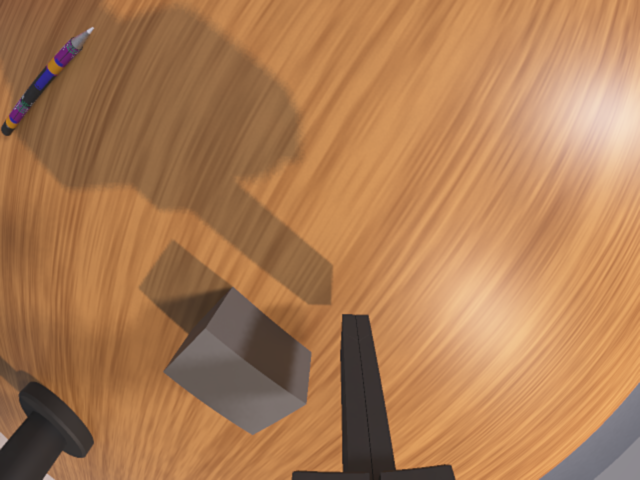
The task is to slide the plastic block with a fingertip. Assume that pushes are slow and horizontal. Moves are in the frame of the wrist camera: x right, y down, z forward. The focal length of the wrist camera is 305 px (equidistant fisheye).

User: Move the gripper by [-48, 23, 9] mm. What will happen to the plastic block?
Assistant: It slides, and turns clockwise by about 45° (seen from above).
